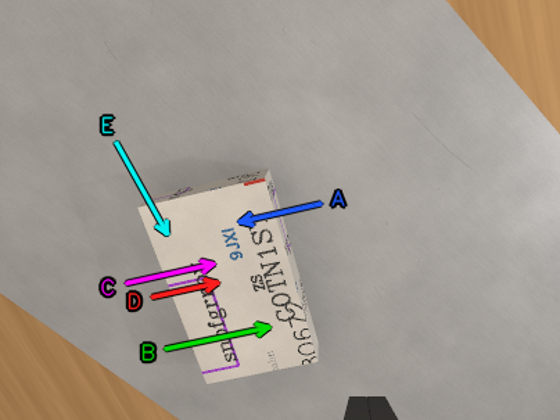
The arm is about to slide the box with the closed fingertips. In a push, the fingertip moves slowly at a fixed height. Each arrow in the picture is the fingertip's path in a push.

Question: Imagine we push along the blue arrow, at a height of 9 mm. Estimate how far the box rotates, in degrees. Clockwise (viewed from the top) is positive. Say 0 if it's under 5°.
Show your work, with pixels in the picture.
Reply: The push goes from (320, 203) to (240, 221).
In the picture, it goes mostly left.
The center of mass is at (236, 280).
The push's line passes above the center of mass.
Pushing left, above the center of mass, turns it counterclockwise.
Answer: -20
